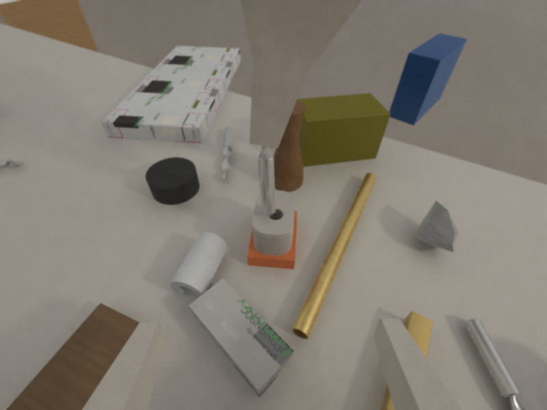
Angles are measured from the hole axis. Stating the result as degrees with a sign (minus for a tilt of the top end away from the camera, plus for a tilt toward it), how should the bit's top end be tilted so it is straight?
+16°

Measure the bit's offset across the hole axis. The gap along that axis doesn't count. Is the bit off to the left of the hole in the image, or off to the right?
It's off to the left.

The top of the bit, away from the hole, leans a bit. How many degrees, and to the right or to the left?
2° to the left

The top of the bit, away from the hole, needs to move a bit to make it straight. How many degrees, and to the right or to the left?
2° to the right
